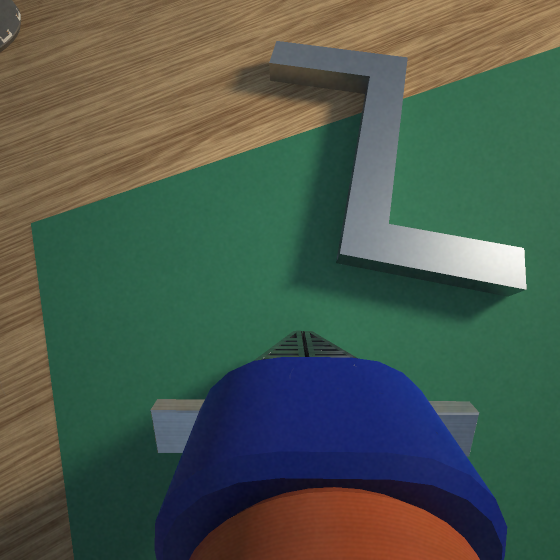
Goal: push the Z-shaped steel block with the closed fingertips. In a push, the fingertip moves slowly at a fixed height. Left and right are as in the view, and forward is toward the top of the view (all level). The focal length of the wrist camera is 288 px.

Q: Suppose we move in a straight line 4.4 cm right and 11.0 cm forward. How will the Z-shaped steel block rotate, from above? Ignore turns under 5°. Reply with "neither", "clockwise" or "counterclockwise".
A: neither
